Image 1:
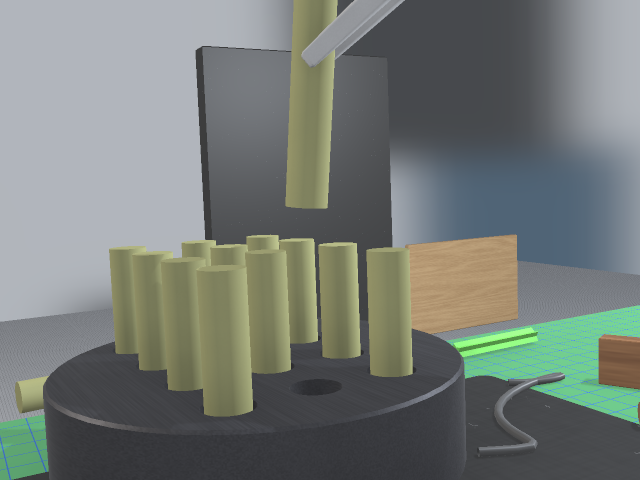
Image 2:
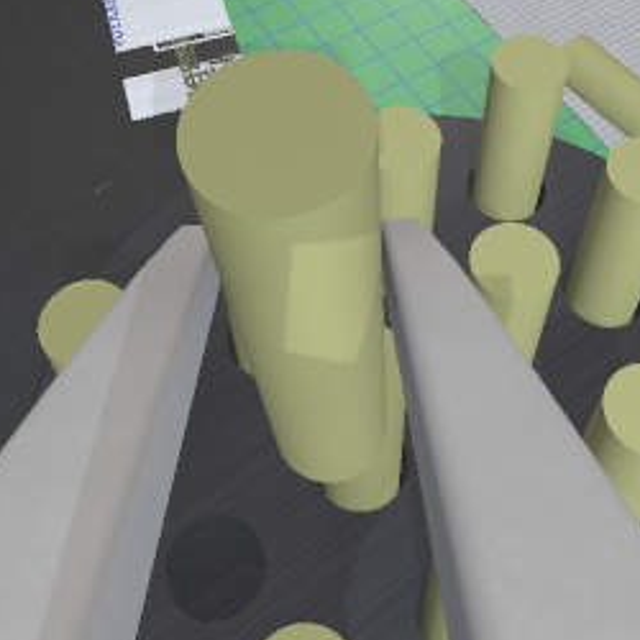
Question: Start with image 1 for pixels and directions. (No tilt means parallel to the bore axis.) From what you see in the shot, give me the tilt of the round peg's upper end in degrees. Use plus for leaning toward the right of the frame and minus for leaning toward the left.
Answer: 4.8°

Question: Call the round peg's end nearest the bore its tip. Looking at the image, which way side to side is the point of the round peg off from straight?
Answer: Left

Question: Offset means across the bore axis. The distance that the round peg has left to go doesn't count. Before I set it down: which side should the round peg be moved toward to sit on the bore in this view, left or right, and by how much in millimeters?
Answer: Right, 1.2 millimeters

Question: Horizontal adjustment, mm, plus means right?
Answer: 1.2 mm

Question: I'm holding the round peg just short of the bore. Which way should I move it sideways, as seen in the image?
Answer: Right.

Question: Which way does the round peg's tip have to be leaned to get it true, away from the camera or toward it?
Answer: Toward

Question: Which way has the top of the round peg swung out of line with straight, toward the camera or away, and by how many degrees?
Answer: Toward the camera, 2.0°

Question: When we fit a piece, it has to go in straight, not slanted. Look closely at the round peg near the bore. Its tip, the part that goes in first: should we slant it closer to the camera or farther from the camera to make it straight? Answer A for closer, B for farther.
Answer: A

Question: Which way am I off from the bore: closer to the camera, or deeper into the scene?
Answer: Deeper into the scene.

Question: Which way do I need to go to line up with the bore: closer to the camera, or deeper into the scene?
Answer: Closer to the camera.

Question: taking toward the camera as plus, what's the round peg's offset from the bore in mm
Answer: -33.2 mm
